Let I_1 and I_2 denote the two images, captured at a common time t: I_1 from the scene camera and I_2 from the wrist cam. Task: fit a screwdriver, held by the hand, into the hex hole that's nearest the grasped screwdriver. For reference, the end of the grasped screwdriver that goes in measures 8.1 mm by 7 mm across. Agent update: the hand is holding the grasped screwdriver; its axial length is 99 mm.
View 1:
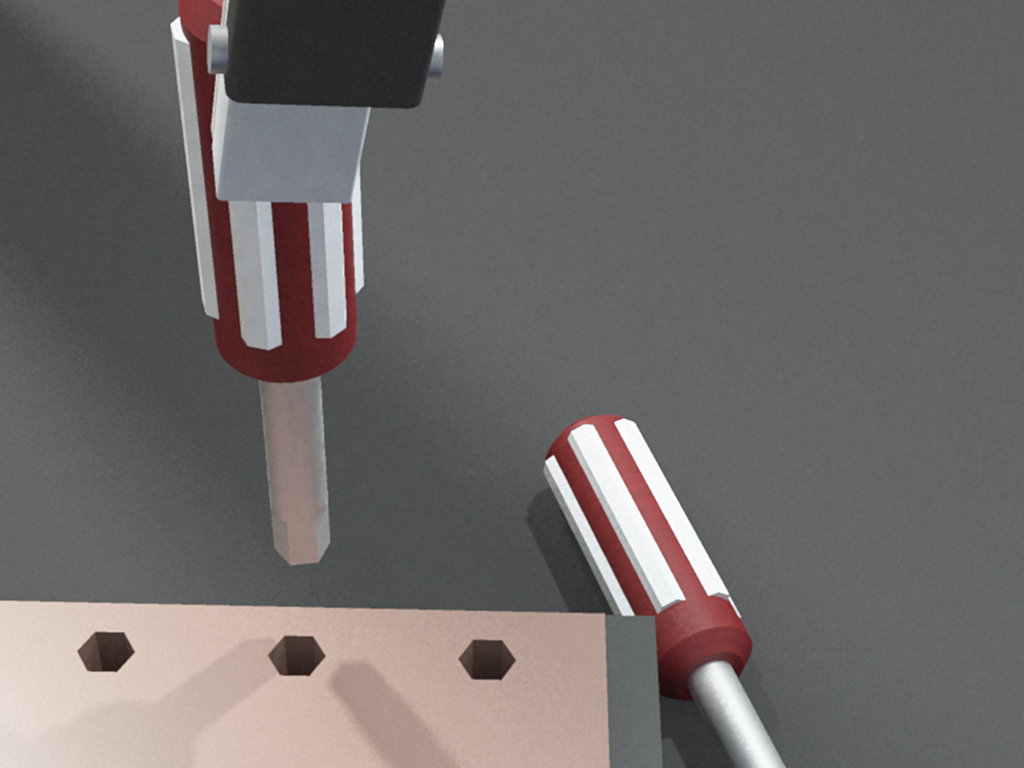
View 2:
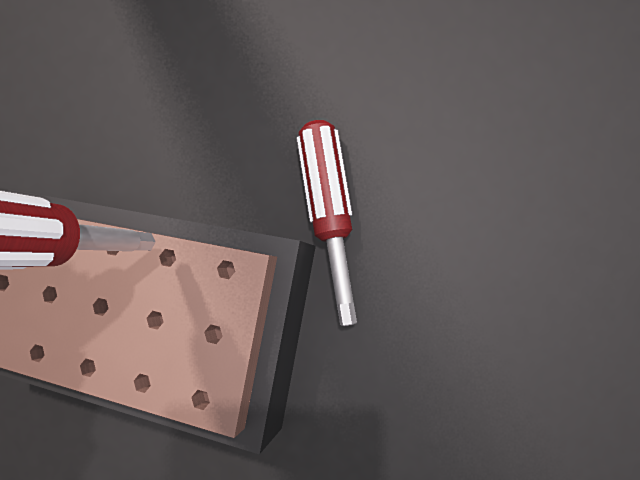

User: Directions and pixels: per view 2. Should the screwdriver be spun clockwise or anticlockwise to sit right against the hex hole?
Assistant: clockwise
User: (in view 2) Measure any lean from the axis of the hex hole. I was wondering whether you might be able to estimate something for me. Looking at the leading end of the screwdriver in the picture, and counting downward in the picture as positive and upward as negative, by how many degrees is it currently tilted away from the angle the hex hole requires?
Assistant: -2°
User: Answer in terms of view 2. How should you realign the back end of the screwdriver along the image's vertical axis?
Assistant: Tilt it up
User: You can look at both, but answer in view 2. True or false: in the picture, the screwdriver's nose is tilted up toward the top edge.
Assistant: True
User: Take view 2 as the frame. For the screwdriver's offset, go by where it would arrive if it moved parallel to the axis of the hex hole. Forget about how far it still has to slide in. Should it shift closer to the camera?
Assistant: No
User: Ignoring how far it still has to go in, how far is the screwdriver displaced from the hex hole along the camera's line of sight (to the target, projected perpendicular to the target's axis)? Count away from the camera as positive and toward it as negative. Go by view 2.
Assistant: -2 mm
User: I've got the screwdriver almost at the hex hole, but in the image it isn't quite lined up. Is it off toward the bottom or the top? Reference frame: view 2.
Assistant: top
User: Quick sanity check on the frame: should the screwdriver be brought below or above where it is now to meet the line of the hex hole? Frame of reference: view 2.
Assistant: Below
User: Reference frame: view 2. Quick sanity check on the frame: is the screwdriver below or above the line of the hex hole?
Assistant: Above
